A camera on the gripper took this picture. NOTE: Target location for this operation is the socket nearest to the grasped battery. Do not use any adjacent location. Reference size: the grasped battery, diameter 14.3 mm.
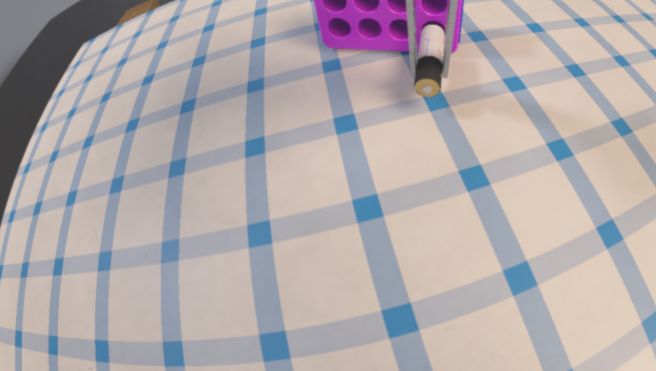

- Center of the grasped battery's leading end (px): [432, 33]
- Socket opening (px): [433, 32]
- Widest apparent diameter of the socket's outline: 25 px
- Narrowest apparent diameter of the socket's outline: 20 px
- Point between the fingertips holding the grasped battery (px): [429, 69]
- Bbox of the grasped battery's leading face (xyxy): [421, 24, 444, 42]
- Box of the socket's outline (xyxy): [420, 21, 445, 42]
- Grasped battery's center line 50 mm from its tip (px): [427, 88]
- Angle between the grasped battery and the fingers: 72 degrees
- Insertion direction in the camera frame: [0.15, -0.78, 0.60]
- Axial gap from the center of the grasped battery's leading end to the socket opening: 4.9 mm
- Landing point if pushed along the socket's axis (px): [433, 29]
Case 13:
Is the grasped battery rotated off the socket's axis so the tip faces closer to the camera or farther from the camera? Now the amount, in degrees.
0 degrees
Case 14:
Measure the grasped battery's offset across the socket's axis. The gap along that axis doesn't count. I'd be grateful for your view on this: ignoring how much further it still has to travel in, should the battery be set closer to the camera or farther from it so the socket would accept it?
farther
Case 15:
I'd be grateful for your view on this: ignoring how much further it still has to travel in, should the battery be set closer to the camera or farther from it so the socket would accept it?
farther
